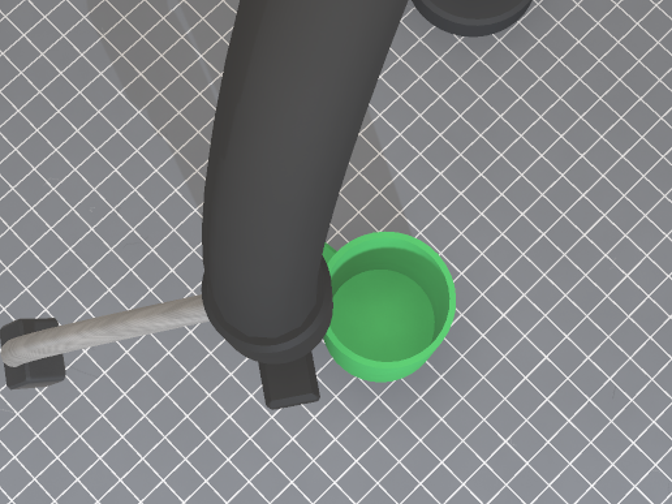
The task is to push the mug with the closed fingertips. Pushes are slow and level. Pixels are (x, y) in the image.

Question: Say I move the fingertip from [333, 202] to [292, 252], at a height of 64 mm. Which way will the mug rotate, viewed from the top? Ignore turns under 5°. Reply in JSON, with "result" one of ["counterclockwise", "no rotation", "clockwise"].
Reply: {"result": "counterclockwise"}
